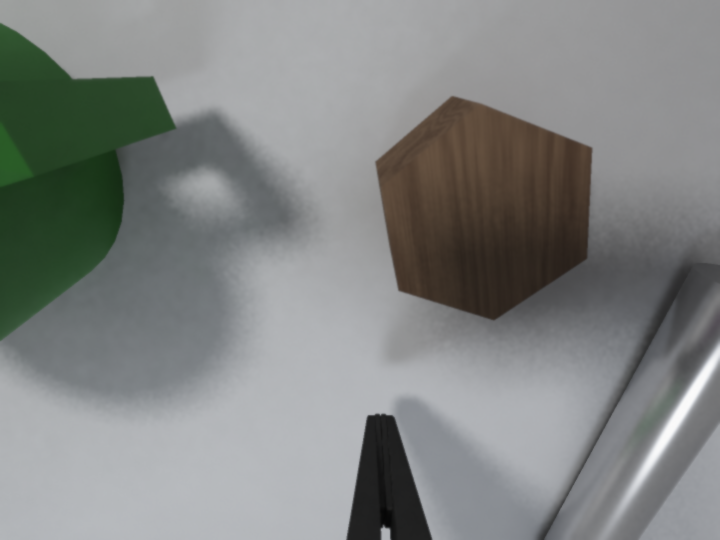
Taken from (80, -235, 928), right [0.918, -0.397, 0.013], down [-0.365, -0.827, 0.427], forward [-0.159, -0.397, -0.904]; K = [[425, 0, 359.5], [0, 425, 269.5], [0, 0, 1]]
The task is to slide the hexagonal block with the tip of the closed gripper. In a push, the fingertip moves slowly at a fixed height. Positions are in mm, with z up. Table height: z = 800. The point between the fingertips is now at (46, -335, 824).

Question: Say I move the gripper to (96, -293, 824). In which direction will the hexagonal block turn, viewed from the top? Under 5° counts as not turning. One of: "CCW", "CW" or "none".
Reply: CCW

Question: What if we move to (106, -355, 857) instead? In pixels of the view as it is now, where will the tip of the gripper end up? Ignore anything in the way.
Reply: (635, 506)

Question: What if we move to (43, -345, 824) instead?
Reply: (382, 449)

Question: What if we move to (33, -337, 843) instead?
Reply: (346, 493)

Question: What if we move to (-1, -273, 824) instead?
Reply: (146, 325)

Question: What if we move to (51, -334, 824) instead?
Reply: (393, 416)

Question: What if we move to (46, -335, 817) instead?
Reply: (378, 407)
